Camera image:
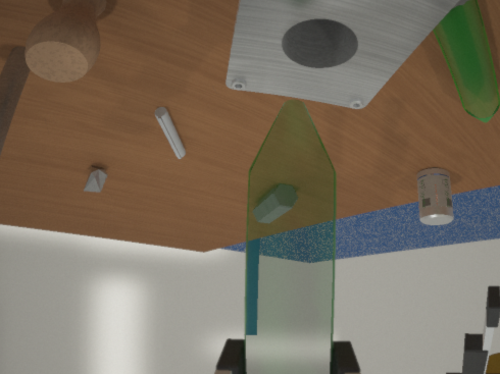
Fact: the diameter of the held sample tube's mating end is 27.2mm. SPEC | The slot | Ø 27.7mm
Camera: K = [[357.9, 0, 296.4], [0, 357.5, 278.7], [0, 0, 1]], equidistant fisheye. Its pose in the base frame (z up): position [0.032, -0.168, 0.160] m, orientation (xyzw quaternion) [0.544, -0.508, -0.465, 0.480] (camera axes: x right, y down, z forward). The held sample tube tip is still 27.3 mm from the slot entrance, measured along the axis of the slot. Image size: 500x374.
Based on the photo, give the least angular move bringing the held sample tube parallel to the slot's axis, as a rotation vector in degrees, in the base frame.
[0, 7, 0]

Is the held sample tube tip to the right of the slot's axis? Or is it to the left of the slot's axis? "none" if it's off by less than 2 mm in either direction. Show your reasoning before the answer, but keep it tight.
Leading end at [294, 104], slot at [319, 45]
Gap along the axis ≈ 27.3 mm
Pushed straight in, it lands at [295, 45]
Its miss has a component of 24.1 px to the left
Scale that way ≈ 2.77 px/mm
Offset = 24.1 / 2.77 = 8.7 mm
So: left

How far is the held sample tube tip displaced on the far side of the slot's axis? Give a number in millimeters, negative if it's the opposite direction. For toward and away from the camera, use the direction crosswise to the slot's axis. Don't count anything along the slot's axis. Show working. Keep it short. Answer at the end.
Leading end at [294, 104], slot at [319, 45]
Gap along the axis ≈ 27.3 mm
Pushed straight in, it lands at [295, 45]
Its miss has a component of 0.9 px further from the camera
Scale that way ≈ 1.77 px/mm
Offset = 0.9 / 1.77 = 0.5 mm
So: +0.5

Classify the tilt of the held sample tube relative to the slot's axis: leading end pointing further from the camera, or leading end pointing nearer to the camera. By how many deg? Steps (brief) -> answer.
If it were straight, the held sample tube would be seen about 56° from end-on
It's seen about 63° from end-on
Its tail end leans 63 - 56 = 7° further from the camera, so its leading end points nearer to the camera
So: nearer, 7°

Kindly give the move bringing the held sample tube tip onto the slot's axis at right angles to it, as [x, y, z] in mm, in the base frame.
[1.2, -8.7, 0.0]

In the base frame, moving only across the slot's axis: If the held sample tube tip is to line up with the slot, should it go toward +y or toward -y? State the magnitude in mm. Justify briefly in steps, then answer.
Move to the right ≈ 8.7 mm, along [0.07, -1.00, 0.00]
Move further from the camera ≈ -0.5 mm, along [-1.00, -0.07, 0.00]
y: 8.7 × -1.0 + -0.5 × -0.07 = -8.7 mm
So: -y, 8.7 mm

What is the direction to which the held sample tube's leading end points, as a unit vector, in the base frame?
[0.12, 0.00, -0.99]
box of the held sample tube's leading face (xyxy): [283, 99, 304, 108]
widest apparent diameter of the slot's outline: 77 px
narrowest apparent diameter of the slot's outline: 49 px
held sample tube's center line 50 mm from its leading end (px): [290, 254]
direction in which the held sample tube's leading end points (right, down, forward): [0.02, -1.00, -0.01]
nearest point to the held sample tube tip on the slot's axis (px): [320, 103]
